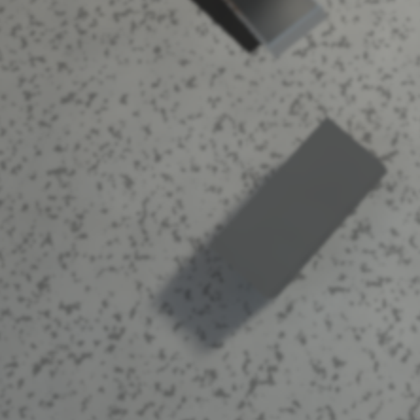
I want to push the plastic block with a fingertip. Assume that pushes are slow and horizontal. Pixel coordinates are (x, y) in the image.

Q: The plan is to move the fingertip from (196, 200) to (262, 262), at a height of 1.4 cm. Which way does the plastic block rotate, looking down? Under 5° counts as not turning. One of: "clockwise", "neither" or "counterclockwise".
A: counterclockwise
